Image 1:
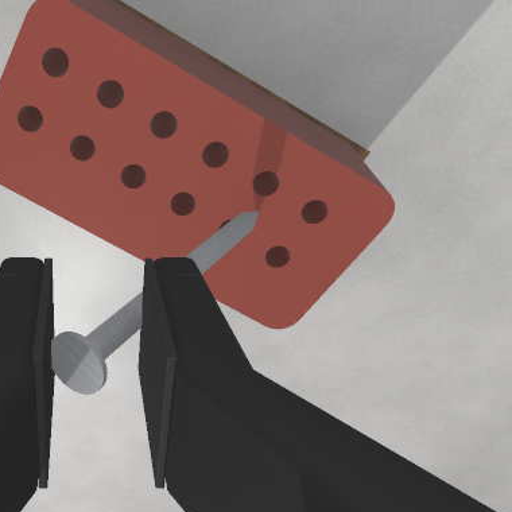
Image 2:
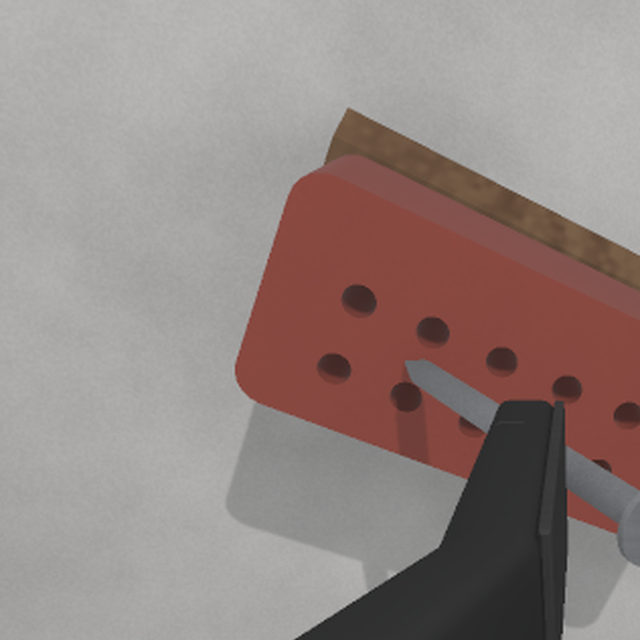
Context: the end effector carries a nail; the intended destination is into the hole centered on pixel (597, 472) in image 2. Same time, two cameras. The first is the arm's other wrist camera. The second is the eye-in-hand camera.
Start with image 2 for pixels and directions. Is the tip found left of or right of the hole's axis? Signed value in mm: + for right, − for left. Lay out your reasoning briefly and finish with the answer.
Tip at [406, 362], hole at [597, 472]
Gap along the axis ≈ 0.3 mm
Pushed straight in, it lands at [406, 361]
Its miss has a component of 180.1 px left
Scale that way ≈ 5.29 px/mm
Offset = 180.1 / 5.29 = 34.0 mm
So: -34.0

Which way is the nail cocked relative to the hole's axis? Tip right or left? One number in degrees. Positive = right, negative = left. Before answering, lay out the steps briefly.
Tip at [406, 362]
50 mm back along its center line: [558, 461]
If it were straight, that would be at [372, 494]
The difference has a component of 185.1 px right
At about 7.97 px/mm, that's 185.1 / 7.97 = 23.2 mm
Its back end leans asin(23.2 / 50) = 28° that way, so its tip points left
So: -28

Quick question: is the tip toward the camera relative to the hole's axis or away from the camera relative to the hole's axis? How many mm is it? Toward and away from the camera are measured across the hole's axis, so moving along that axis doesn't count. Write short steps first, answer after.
Image 2: tip at [406, 362], hole at [597, 472]
Image 1: tip at [257, 212], hole at [110, 94]
Let g be the gap along the axis, d the offset away from image 2's camera, and s the offset to the right in image 2
s ≈ -34.1 mm
In image 2 it looks -29.0 mm out along the axis: 0.47 g + 0.86 d + 0.21 s = -29.0
In image 1 it looks 8.5 mm out along the axis: 0.23 g - 0.88 d + 0.41 s = 8.5
Solving: g = 0.2 mm, d = -25.5 mm
So: Toward, 25.5 mm

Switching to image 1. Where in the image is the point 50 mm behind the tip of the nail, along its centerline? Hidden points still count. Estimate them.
[146, 305]

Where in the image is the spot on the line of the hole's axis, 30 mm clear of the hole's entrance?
[92, 133]

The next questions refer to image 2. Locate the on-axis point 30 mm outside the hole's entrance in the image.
[622, 553]

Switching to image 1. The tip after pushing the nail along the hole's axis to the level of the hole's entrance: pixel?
[256, 211]
